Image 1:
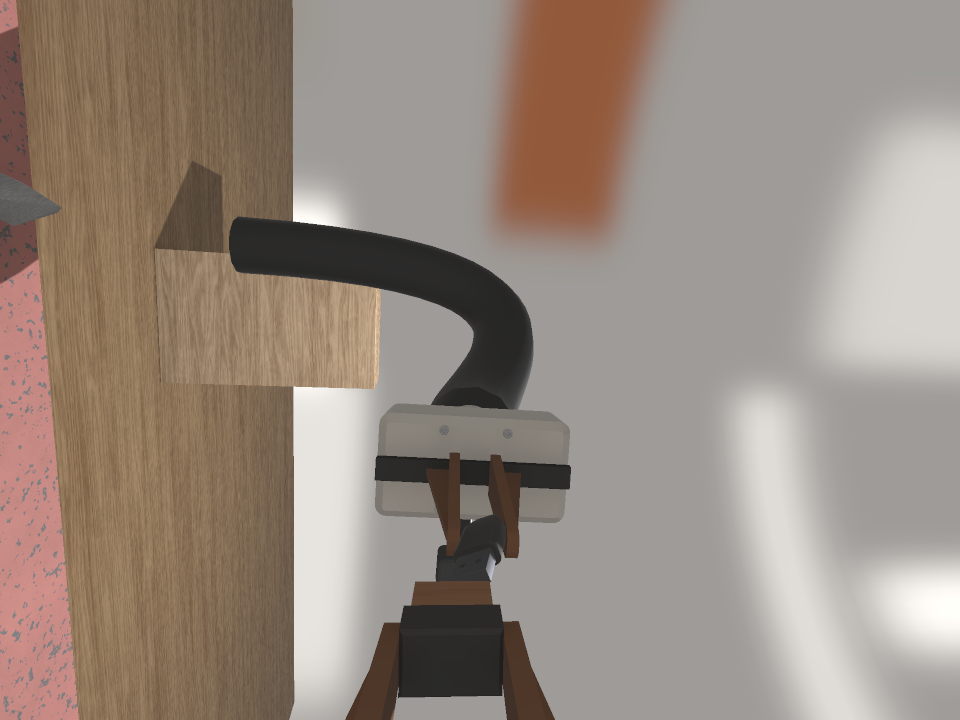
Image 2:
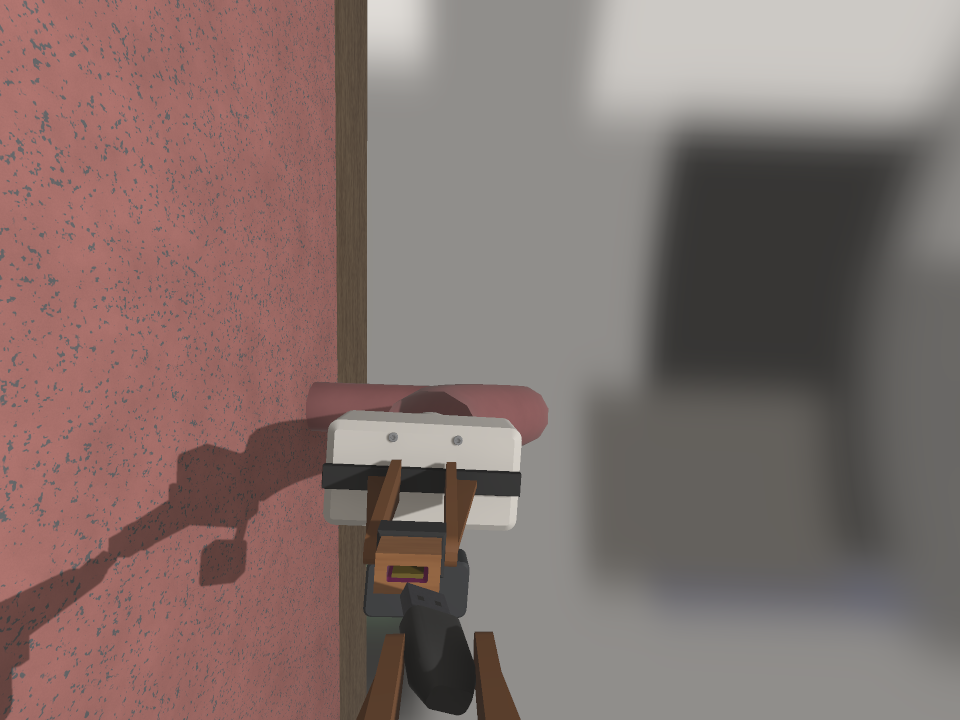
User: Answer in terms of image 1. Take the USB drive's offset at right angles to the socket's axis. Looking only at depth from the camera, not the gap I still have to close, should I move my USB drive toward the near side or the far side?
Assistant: Toward the near side.
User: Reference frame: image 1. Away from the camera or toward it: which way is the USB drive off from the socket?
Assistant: away
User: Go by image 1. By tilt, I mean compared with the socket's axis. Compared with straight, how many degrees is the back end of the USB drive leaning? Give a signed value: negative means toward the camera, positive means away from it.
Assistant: -6°
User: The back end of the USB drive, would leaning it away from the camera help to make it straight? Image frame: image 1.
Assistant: Yes
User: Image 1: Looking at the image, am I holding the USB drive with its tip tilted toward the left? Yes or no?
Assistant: Yes
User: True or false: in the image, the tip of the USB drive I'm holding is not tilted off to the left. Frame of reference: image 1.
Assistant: False
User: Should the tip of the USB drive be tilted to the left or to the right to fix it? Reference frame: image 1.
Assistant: The tip should be tilted to the right.
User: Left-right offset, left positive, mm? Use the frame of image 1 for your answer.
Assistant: -5.0 mm
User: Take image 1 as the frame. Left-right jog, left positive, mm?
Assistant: 5.0 mm
